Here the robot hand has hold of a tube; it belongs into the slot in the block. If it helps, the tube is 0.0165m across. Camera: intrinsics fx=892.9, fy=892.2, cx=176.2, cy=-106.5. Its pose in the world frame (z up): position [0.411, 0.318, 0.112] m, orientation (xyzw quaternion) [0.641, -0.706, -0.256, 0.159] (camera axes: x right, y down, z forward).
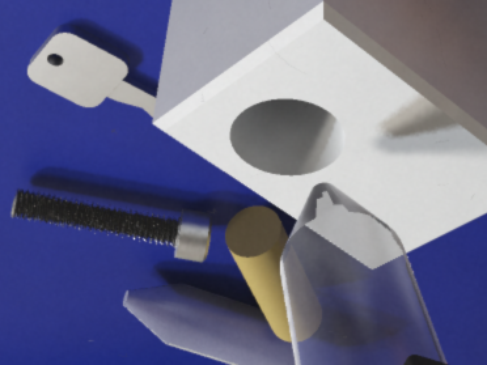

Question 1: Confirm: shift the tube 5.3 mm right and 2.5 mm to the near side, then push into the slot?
No. That move goes the wrong way. Swing the tube's back end 8° left and 17° to the far side, pivoting on its tip. Shift the tube 5.3 mm left and 2.5 mm to the near side. Then push it straight in.

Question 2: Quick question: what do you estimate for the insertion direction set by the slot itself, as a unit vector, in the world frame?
[0.00, 0.00, -1.00]

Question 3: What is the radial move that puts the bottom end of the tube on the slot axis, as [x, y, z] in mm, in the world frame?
[2.7, 5.2, 0.0]

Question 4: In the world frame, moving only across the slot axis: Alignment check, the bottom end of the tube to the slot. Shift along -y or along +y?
+y

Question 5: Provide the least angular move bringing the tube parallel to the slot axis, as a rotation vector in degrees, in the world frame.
[-8, -16, 0]
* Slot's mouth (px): (287,138)
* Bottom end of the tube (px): (324,194)
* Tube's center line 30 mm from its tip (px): (367,358)
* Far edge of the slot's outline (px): (288,175)
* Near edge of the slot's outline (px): (285,98)
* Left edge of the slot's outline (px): (229,137)
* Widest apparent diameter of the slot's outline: 115 px
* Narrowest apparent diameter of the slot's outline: 76 px
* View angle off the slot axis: 50°
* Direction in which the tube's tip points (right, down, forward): [-0.01, -0.30, 0.95]
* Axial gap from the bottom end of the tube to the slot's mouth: 8.1 mm
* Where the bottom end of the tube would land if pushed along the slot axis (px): (322,150)
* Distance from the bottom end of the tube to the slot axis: 5.9 mm
